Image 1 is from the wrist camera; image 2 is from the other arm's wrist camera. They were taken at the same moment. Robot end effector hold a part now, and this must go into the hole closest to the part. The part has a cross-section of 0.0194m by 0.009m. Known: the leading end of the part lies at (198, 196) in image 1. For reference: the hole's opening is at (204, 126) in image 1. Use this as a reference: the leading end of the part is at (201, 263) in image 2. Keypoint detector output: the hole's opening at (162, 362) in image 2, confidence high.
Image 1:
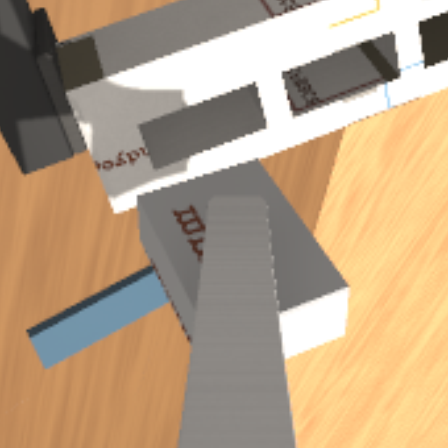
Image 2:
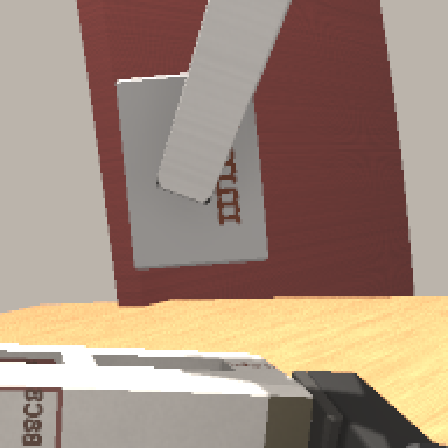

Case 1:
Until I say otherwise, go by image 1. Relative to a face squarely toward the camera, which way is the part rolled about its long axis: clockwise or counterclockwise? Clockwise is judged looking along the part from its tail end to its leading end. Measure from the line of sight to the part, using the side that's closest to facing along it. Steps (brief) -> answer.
Across its leading end, its midline runs from (139, 215) to (253, 179)
Square to the camera, that would run from (145, 230) to (249, 163)
So it's rolled about 21° clockwise
Final answer: Clockwise
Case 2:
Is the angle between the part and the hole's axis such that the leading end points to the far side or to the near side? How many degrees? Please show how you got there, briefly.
If it were straight, the part would be seen about 43° from end-on
It's seen about 47° from end-on
Its tail end leans 47 - 43 = 4° to the far side, so its leading end points to the near side
Final answer: Near side, 4°
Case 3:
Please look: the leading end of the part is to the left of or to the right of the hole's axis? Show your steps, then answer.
Leading end at (198, 196), hole at (204, 126)
Gap along the axis ≈ 15.0 mm
Pushed straight in, it lands at (176, 137)
Its miss has a component of 30.8 px left
Scale that way ≈ 6.03 px/mm
Offset = 30.8 / 6.03 = 5.1 mm
Final answer: Left
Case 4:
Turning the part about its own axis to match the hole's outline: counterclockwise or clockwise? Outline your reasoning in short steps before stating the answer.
Across its leading end, its midline runs from (139, 215) to (253, 179)
Matched to the hole, that would run from (142, 225) to (252, 169)
So it's rolled about 12° clockwise
Final answer: Counterclockwise
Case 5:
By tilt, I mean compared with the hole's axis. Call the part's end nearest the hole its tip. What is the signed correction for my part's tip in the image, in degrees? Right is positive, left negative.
8°
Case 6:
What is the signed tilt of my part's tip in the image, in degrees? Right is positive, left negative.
-8°
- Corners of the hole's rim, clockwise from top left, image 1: (137, 124), (256, 81), (268, 127), (154, 170)
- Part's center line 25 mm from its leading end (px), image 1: (272, 321)
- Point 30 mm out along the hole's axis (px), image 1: (258, 253)
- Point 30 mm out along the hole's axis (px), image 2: (173, 161)
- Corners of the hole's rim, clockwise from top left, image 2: (90, 353), (221, 358), (236, 371), (96, 365)
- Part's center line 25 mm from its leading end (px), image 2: (185, 97)
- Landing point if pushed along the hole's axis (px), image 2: (194, 363)
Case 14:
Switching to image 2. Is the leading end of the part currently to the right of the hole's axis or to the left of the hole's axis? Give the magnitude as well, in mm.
Right, 5.0 mm
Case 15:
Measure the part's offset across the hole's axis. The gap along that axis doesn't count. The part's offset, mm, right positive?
5.0 mm
